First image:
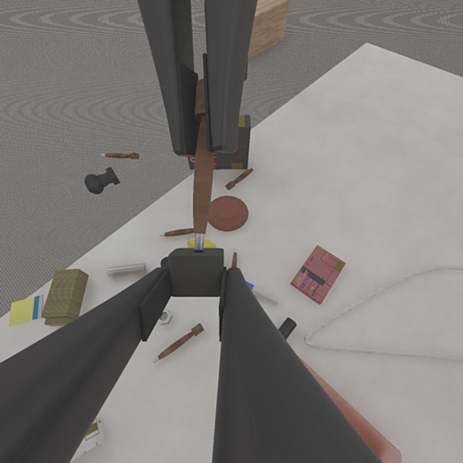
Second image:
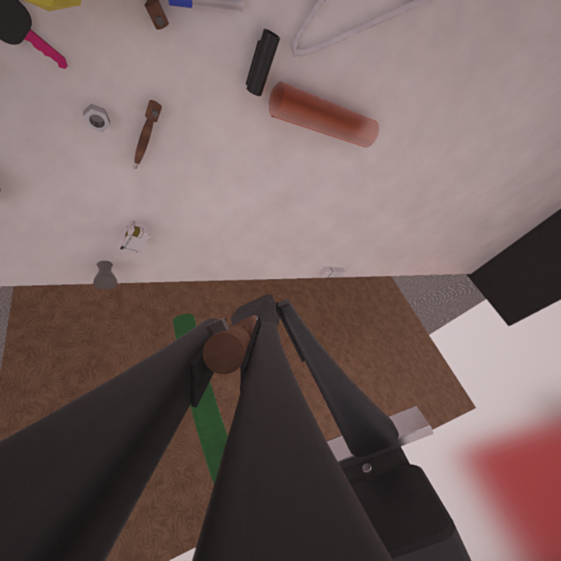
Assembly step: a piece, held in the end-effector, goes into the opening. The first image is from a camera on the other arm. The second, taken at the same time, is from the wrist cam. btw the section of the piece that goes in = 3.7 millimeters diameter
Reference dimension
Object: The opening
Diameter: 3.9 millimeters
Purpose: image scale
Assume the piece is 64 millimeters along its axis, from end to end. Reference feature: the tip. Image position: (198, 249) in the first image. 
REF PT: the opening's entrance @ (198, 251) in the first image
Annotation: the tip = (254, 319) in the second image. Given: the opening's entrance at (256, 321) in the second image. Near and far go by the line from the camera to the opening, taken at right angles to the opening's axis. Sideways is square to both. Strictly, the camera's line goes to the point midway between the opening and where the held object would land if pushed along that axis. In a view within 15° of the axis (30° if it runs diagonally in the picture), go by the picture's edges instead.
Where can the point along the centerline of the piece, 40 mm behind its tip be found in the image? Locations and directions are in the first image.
(205, 147)

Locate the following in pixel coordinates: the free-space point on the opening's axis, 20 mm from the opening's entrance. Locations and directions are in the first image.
(197, 199)

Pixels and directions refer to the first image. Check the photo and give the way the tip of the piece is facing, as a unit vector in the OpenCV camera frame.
[-0.07, 1.00, 0.02]

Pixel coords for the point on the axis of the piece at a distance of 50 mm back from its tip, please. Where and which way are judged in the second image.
(234, 341)

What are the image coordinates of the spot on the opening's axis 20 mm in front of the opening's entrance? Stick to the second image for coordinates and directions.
(250, 336)

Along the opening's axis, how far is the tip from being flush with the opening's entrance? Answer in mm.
0.4 mm

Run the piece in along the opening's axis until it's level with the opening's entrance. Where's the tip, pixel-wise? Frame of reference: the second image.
(254, 318)

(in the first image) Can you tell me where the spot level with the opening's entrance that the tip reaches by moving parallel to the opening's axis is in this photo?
(198, 250)

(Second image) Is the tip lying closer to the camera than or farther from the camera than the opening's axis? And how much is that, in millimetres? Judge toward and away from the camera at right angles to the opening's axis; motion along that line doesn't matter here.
Closer, 1.0 mm

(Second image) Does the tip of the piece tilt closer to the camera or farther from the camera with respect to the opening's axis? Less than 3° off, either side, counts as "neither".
Farther

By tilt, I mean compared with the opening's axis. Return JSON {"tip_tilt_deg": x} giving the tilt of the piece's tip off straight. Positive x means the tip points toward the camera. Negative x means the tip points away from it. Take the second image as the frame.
{"tip_tilt_deg": -8}
